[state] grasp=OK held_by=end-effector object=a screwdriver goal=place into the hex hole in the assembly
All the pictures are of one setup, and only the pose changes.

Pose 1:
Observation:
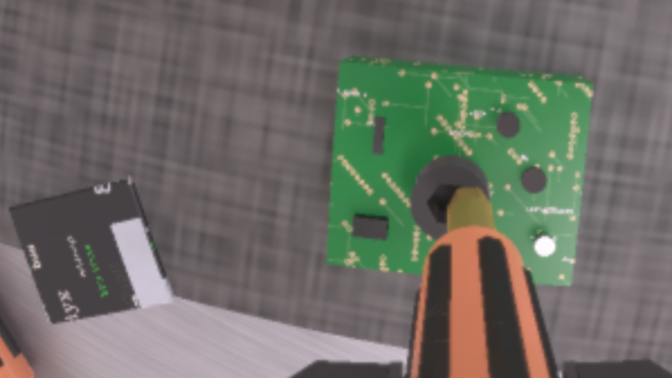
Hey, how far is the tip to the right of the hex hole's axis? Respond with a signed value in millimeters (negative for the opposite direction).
4

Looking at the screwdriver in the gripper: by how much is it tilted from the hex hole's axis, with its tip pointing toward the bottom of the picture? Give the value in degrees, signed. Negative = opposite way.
0

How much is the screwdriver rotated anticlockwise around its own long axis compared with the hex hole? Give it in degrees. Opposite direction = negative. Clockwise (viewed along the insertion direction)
9
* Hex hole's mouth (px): (449, 204)
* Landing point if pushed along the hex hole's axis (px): (469, 204)

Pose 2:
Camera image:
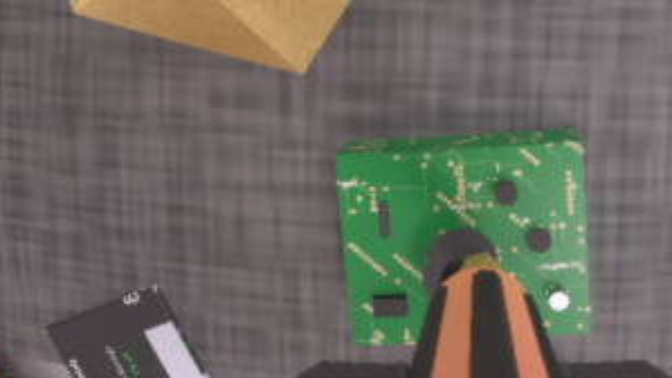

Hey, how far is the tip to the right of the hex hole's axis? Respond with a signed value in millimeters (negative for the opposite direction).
4

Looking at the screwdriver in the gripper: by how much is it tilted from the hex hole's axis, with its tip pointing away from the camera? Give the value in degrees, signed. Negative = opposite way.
10

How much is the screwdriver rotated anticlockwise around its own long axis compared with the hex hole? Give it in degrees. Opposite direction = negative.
14
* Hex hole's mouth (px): (461, 278)
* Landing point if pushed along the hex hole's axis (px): (480, 264)

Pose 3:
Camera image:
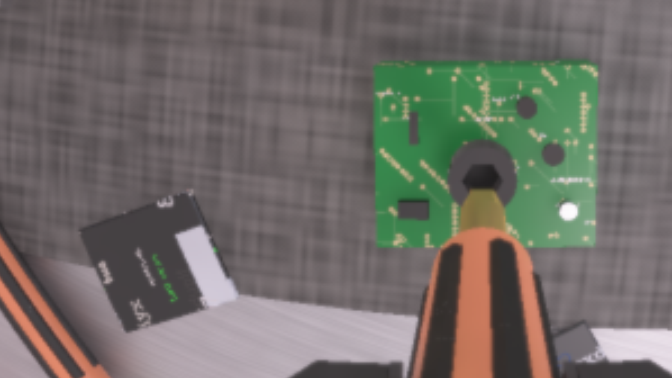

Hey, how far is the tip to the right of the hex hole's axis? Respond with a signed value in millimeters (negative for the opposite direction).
0

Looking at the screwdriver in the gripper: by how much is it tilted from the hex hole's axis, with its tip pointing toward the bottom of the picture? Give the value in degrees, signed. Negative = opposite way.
0

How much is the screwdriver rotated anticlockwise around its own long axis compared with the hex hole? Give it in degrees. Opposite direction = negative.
0
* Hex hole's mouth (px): (482, 181)
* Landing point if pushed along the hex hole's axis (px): (482, 181)
